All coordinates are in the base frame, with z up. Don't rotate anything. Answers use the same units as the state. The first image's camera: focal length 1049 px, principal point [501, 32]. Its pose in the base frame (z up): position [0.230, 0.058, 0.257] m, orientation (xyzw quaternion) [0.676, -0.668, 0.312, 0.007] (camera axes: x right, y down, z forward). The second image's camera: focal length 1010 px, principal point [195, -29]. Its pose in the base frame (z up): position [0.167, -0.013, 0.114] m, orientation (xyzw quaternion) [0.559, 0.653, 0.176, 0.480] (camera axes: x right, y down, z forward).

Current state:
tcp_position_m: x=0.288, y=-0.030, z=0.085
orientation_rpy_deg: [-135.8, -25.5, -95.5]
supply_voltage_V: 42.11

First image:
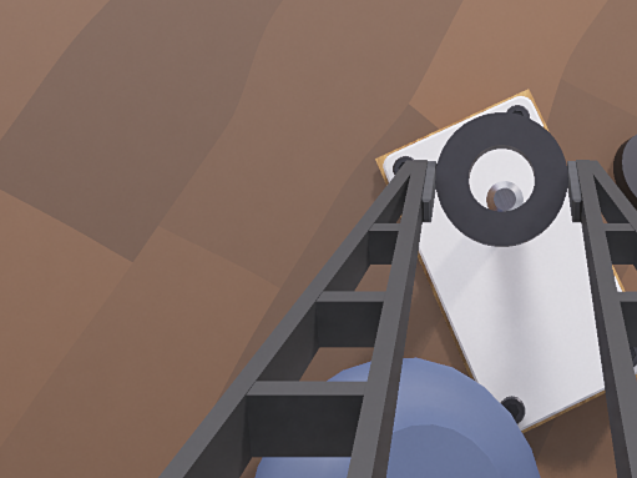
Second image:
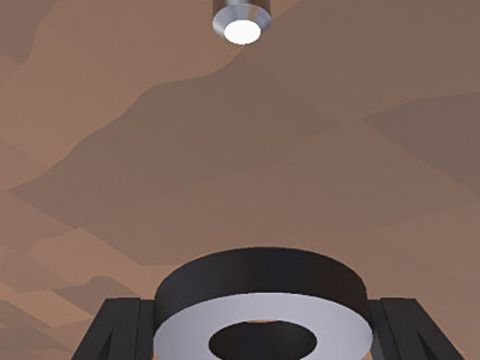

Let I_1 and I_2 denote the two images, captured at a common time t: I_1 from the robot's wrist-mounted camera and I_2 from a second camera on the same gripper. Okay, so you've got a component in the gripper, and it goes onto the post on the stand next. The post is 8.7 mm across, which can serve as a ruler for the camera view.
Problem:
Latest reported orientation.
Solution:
[-135.8, -25.5, -95.5]
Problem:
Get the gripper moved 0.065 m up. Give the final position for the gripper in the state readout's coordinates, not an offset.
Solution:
x=0.288, y=-0.030, z=0.150
